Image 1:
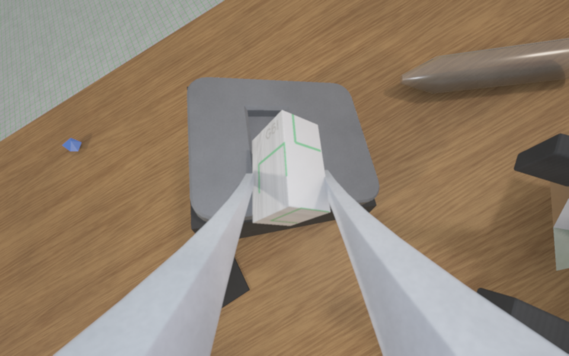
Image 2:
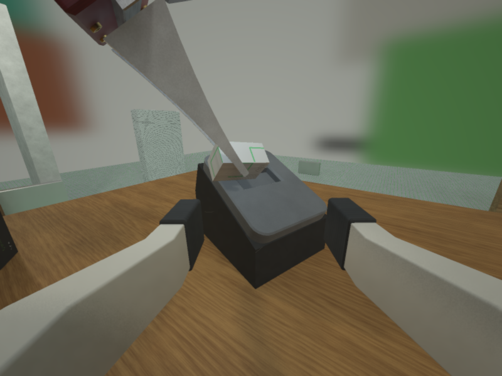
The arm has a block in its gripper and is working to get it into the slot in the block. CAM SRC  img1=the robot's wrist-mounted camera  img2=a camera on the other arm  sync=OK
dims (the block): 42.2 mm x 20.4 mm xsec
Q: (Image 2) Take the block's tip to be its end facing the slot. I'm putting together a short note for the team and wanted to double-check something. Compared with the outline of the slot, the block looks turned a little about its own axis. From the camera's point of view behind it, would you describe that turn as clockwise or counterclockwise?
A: Clockwise
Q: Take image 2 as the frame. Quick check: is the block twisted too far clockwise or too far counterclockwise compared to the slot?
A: clockwise
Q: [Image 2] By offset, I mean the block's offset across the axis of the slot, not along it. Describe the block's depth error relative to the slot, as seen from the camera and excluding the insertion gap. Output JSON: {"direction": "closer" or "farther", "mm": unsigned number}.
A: {"direction": "closer", "mm": 12.7}
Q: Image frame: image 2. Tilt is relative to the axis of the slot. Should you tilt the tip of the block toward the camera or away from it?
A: toward
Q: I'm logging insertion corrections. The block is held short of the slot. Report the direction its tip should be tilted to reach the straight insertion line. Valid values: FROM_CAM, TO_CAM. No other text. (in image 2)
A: TO_CAM
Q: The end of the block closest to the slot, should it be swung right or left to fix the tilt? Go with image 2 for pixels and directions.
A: It should be swung right.
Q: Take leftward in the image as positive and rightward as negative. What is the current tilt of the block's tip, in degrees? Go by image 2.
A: 14°
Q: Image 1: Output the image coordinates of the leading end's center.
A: (270, 182)
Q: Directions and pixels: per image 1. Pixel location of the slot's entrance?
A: (273, 141)
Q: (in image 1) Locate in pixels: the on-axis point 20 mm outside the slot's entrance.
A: (280, 120)
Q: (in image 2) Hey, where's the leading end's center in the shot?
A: (232, 170)
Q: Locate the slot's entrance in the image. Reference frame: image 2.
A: (257, 175)
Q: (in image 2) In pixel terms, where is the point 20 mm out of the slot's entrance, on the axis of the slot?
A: (263, 158)
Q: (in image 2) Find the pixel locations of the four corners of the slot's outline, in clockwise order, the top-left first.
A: (231, 171), (268, 165), (282, 179), (244, 187)
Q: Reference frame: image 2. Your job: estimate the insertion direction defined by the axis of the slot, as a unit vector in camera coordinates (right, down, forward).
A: [-0.25, 0.75, 0.62]
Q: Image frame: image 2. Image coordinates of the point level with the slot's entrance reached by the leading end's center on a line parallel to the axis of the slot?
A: (230, 175)
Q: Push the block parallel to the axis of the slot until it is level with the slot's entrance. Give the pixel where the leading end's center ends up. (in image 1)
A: (268, 186)
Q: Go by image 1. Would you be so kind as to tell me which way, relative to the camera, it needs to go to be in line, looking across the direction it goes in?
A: Away from the camera
